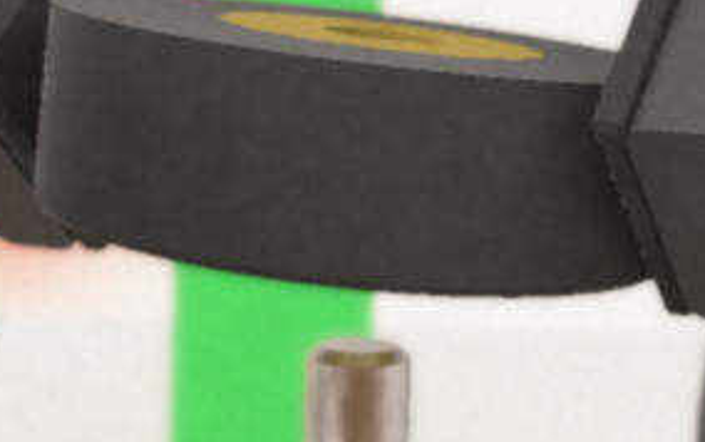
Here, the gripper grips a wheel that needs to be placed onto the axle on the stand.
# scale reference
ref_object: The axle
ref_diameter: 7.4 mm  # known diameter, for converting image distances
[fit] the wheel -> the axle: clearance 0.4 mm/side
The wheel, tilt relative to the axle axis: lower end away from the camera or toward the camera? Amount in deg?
Away, 2°
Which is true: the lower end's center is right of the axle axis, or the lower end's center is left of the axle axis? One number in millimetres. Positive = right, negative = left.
-0.2
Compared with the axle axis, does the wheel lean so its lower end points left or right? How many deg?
Left, 5°
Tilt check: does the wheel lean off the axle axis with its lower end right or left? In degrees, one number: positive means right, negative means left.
-5
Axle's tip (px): x=360, y=344
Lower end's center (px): x=361, y=230
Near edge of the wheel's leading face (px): x=357, y=294
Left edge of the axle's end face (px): x=319, y=344
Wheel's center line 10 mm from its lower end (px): x=376, y=88
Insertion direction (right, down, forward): [-0.05, 0.99, 0.11]
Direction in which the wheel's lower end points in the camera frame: [-0.13, 0.98, 0.13]
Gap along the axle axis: 8.2 mm
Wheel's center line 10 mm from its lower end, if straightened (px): x=365, y=86
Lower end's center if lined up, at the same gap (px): x=363, y=229
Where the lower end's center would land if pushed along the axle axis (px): x=357, y=345
